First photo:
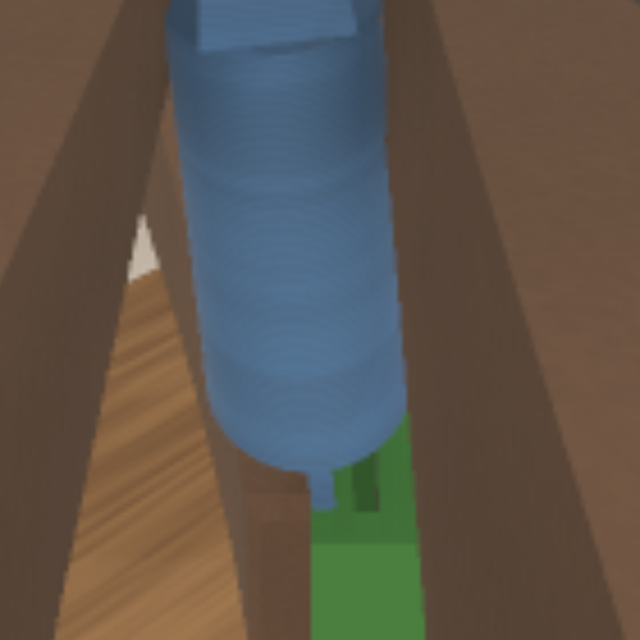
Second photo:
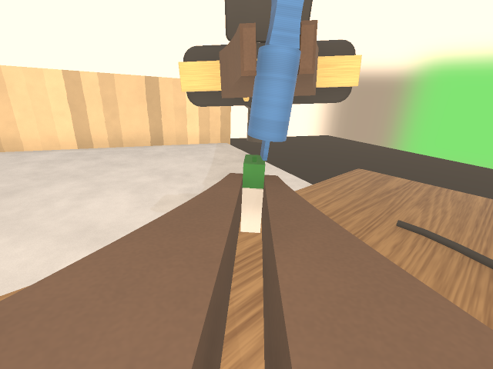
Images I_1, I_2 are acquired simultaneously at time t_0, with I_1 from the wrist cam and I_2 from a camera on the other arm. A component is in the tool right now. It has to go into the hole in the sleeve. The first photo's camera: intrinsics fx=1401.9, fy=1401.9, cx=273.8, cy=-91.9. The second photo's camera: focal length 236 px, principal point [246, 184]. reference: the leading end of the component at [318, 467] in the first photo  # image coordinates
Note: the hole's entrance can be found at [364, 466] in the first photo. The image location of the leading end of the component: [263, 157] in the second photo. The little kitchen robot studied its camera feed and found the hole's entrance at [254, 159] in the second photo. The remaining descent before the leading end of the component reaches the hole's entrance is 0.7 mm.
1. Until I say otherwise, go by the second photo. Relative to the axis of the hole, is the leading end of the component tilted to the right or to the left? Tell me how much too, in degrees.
Left, 4.4°

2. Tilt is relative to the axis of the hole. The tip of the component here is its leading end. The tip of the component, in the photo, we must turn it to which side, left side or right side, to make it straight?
right

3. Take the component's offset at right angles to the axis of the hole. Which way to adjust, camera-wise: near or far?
Near.

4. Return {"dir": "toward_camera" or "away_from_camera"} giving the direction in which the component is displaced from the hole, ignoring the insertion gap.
{"dir": "away_from_camera"}

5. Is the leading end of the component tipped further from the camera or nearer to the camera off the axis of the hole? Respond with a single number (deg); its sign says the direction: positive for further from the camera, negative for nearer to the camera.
0.1

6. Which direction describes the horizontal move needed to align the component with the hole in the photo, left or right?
Left

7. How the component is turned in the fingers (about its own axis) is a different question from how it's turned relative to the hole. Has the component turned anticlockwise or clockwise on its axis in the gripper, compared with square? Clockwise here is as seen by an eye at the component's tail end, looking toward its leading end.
Anticlockwise
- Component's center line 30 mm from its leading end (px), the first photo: [285, 148]
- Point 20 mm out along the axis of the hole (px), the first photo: [365, 260]
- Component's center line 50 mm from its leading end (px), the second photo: [282, 31]
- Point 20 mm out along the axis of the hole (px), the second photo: [257, 113]
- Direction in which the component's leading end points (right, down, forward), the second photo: [-0.12, 0.93, 0.34]
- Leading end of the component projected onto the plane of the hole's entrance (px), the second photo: [263, 159]
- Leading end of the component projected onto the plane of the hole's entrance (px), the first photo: [318, 474]

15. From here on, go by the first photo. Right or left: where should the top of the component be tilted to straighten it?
right

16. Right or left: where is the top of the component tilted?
left
